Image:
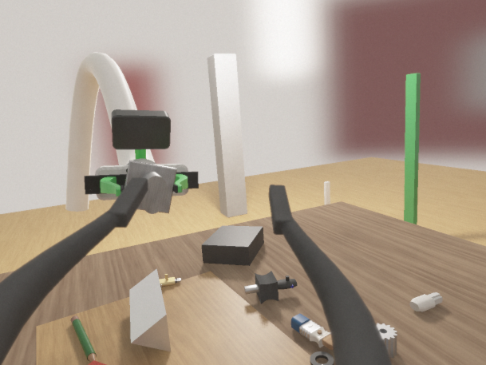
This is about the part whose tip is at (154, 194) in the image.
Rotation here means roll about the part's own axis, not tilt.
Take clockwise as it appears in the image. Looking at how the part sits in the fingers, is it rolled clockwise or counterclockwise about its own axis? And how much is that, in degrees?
clockwise, 12°
